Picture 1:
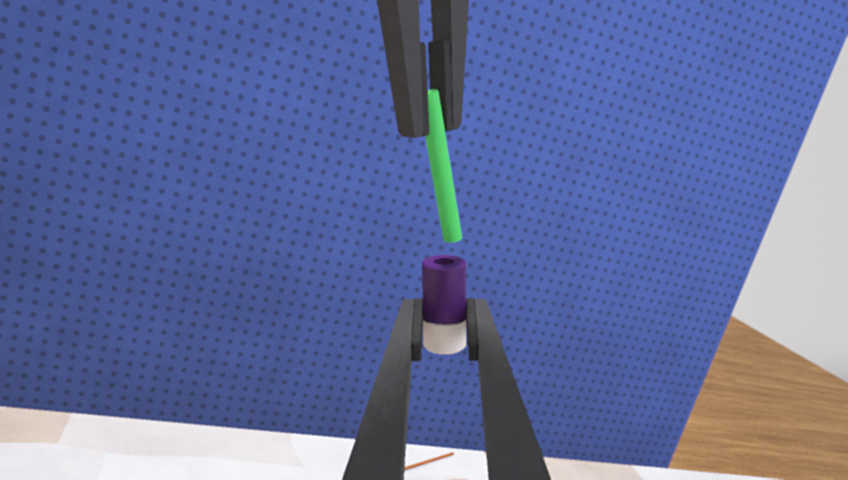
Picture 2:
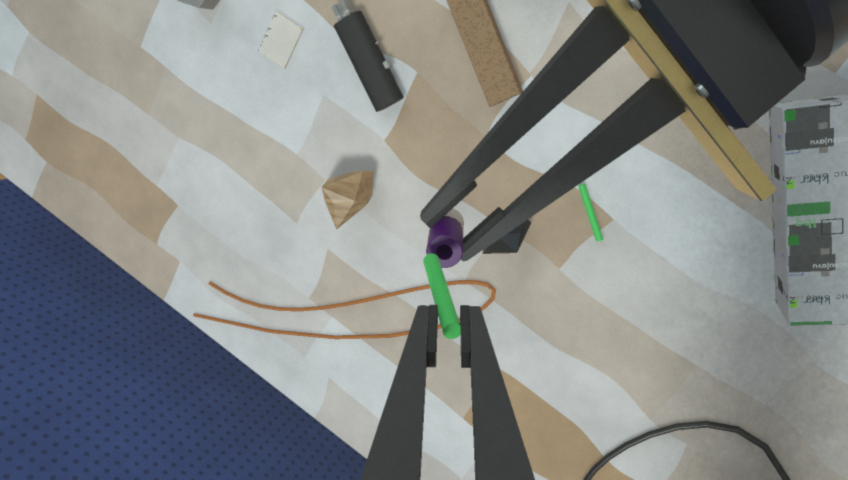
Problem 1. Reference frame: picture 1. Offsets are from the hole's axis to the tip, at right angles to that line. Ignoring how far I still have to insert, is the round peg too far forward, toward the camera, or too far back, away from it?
It's too far back.
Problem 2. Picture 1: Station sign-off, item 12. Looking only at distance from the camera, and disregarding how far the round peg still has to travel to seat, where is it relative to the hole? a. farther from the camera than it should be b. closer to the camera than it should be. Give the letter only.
a
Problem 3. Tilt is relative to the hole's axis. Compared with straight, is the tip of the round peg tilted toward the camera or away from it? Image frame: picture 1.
The tip is tilted 8° away from the camera.
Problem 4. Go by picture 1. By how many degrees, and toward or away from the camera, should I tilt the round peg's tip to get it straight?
8 degrees, toward the camera.
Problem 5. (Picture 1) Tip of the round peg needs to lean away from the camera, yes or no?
No
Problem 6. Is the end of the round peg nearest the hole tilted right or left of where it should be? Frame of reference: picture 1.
right
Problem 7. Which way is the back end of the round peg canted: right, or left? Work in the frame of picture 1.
It's canted left.
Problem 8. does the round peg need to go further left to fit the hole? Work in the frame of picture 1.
yes
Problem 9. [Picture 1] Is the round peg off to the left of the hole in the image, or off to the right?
It's off to the right.
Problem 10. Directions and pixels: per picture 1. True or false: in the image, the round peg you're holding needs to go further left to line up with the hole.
True
